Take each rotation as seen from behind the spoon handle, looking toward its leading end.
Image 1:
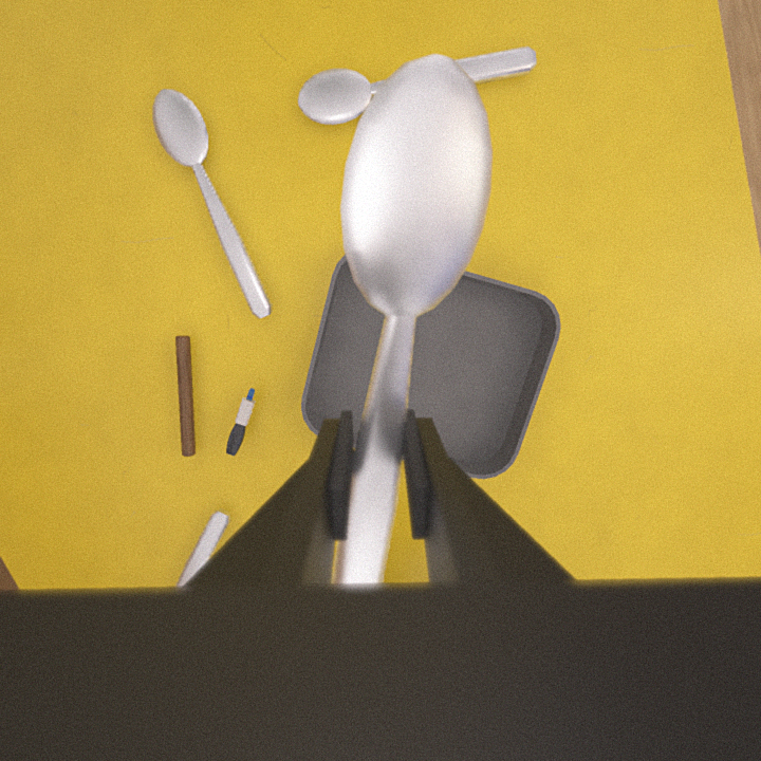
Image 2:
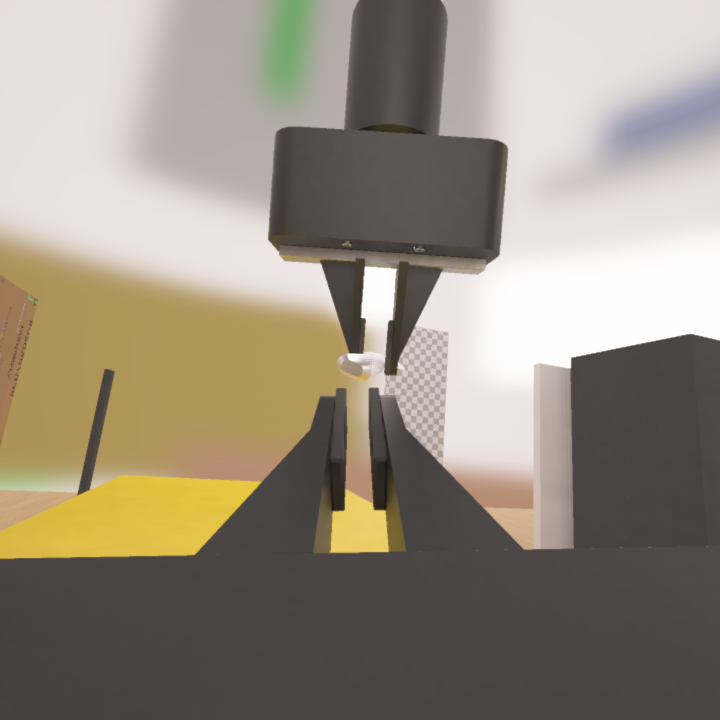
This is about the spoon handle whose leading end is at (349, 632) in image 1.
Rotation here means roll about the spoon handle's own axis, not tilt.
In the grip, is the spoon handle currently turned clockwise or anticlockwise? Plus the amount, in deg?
Anticlockwise, 19°
